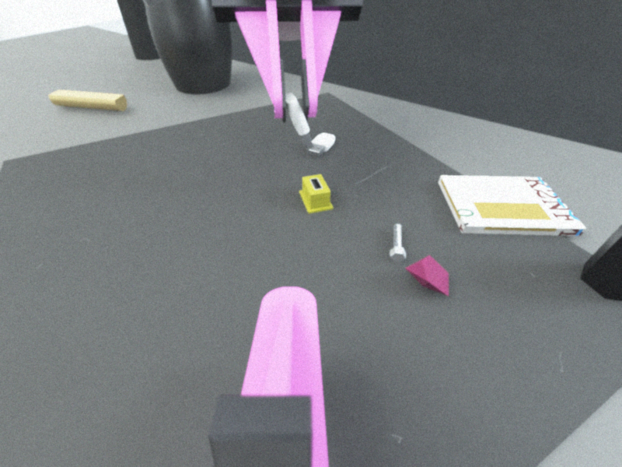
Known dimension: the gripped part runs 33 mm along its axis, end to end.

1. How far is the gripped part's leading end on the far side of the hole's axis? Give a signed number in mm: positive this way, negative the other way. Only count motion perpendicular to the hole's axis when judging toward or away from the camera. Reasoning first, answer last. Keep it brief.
Tip at (308,144), hole at (316,183)
Gap along the axis ≈ 25.3 mm
Pushed straight in, it lands at (308,177)
Its miss has a component of 6.1 px farther from the camera
Scale that way ≈ 0.82 px/mm
Offset = 6.1 / 0.82 = 7.4 mm
So: 7.4
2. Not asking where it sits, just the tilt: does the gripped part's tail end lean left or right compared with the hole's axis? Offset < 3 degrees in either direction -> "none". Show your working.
Tip at (308,144)
30 mm back along its center line: (291,102)
If it were straight, that would be at (308,97)
The difference has a component of 17.3 px left
At about 1.71 px/mm, that's 17.3 / 1.71 = 10.1 mm
Its tail end leans asin(10.1 / 30) = 20° that way, so its tip points right
So: Left
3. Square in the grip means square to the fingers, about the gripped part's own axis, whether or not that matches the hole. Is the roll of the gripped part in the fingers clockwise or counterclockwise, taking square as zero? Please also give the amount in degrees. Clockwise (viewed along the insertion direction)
Counterclockwise, 11 degrees
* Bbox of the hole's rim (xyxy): [310, 178, 322, 189]
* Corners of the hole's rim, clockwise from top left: (310,179), (316,178), (322,188), (315,189)
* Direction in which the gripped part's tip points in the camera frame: [0.34, 0.63, 0.70]
